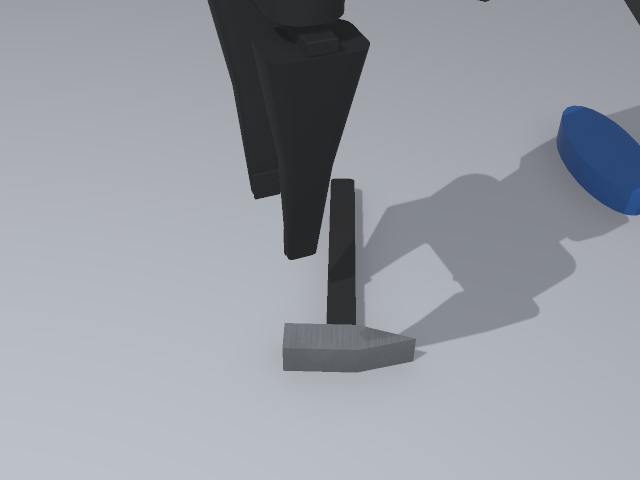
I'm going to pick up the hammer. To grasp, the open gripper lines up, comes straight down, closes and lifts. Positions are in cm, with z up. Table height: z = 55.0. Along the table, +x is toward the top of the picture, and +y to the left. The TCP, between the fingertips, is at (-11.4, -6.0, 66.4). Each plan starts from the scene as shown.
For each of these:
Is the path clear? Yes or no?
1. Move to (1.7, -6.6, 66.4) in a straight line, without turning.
Yes
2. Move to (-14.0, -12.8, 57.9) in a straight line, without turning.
Yes
